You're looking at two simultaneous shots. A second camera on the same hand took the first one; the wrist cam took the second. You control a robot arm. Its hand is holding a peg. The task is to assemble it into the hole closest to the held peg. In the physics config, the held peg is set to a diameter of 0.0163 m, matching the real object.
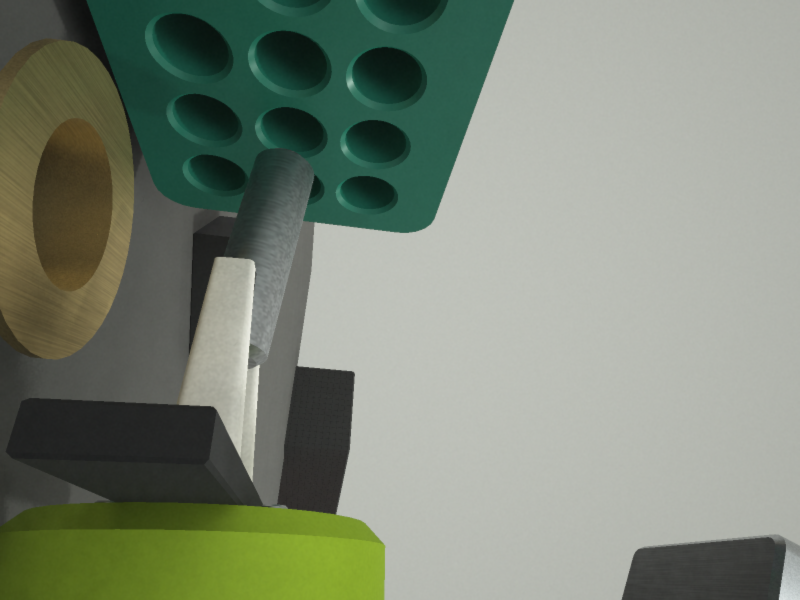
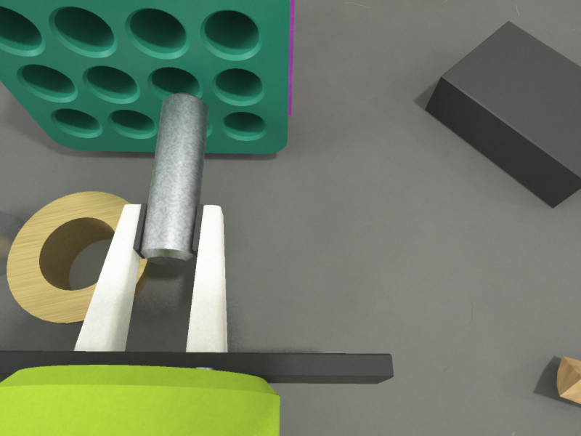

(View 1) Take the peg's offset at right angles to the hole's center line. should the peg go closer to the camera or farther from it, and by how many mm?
closer to the camera, 5 mm

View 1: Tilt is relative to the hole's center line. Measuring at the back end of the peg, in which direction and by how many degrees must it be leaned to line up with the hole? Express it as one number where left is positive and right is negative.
-5.1°

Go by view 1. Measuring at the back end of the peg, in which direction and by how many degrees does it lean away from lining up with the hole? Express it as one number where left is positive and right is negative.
+5.1°
